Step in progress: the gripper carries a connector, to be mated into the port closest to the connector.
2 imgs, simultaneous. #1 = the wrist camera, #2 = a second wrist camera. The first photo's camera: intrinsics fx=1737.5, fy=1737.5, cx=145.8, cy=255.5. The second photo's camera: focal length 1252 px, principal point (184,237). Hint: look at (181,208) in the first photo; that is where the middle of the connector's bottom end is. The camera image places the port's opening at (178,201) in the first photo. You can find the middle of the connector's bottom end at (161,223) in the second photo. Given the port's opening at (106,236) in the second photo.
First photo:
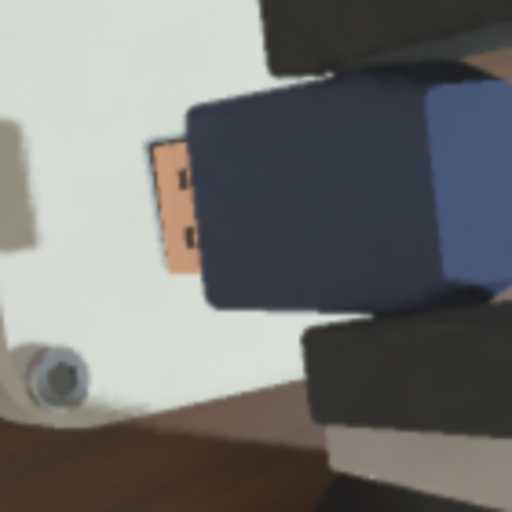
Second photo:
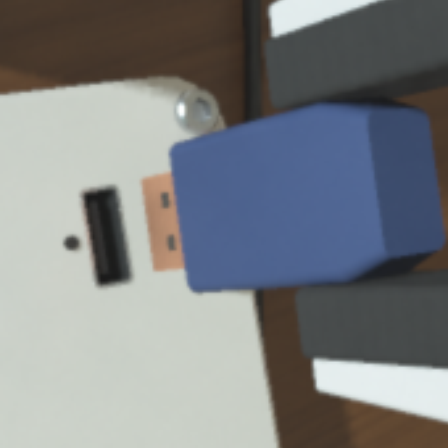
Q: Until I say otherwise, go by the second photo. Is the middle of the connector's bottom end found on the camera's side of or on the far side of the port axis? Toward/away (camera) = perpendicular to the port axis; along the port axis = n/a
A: far side
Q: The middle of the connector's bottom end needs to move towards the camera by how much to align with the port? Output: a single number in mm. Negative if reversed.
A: 4.1
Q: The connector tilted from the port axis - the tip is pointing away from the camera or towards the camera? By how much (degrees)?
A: towards, 2°
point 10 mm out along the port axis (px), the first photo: (228,194)
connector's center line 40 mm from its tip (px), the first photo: (420,187)
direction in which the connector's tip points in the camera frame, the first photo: [-0.42, 0.01, 0.91]
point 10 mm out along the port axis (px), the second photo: (140,232)
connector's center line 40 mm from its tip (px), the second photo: (357,189)
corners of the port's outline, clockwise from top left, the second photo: (82,192), (115,187), (131,279), (98,286)
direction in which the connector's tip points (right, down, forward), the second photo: [-0.51, 0.08, 0.86]
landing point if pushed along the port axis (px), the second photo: (133,227)
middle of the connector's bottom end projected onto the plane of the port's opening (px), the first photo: (143,213)
